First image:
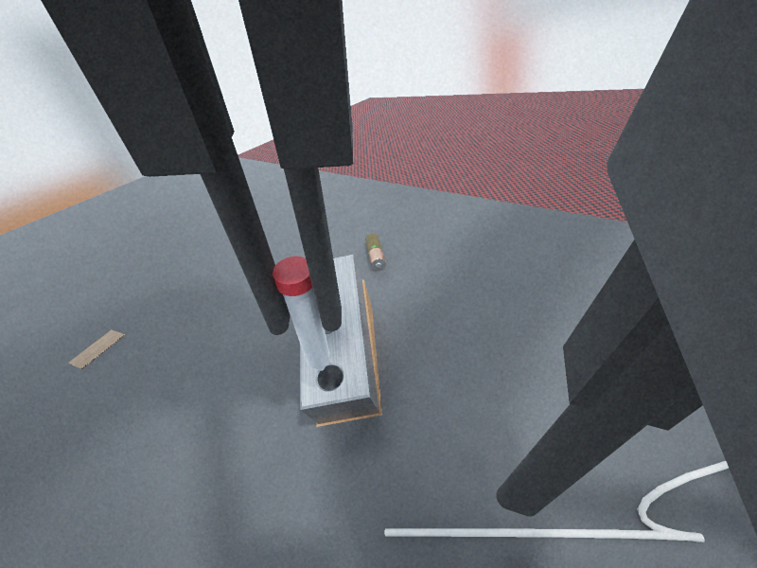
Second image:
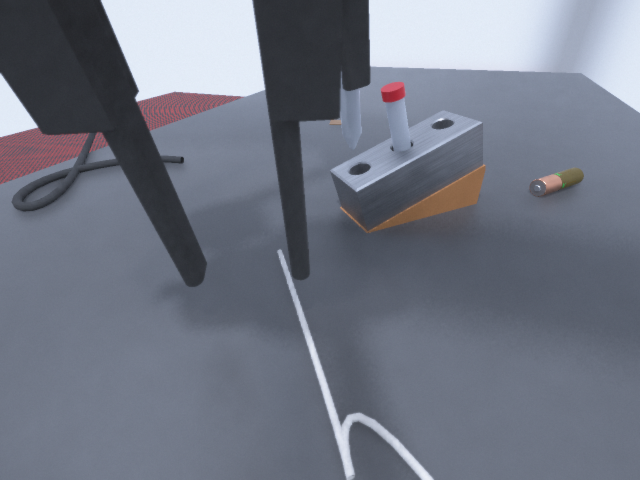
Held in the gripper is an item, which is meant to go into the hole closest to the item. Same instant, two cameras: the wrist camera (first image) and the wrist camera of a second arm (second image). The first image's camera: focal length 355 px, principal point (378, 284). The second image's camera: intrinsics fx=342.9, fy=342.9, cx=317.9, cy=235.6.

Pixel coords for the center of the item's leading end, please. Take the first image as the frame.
(321, 368)
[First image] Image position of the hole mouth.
(329, 376)
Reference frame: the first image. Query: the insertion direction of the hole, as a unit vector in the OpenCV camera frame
[0.16, 0.55, 0.82]
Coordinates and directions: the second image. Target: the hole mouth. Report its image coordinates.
(359, 168)
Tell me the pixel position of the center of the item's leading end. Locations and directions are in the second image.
(352, 148)
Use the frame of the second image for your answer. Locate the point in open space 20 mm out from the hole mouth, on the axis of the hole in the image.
(352, 142)
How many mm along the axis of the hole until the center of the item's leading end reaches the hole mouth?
16 mm
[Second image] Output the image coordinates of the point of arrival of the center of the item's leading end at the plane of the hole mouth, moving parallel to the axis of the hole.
(358, 168)
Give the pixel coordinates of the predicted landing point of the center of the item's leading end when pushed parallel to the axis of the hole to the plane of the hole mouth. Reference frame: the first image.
(329, 378)
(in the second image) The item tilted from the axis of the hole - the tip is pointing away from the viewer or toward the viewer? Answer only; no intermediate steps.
Away
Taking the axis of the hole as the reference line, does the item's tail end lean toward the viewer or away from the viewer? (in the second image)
Toward
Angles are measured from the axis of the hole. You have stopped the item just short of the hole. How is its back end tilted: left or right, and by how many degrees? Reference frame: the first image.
Right, 8°
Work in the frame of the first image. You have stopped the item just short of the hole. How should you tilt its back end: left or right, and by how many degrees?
Left, 8°
